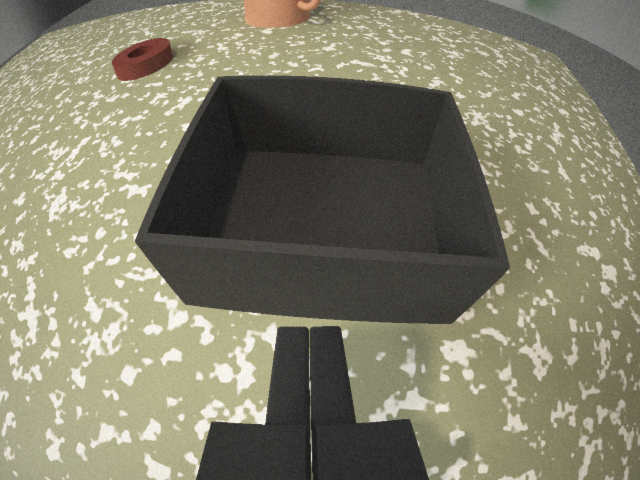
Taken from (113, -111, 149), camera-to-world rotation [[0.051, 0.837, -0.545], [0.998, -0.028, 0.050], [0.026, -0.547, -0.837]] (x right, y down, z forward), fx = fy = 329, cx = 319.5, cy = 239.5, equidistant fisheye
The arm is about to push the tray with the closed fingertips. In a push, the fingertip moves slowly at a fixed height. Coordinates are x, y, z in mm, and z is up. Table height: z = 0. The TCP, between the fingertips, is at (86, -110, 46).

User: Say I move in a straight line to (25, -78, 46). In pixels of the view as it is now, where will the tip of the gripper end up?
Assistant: (380, 196)

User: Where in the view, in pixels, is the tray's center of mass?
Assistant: (326, 196)

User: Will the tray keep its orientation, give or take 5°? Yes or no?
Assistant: No
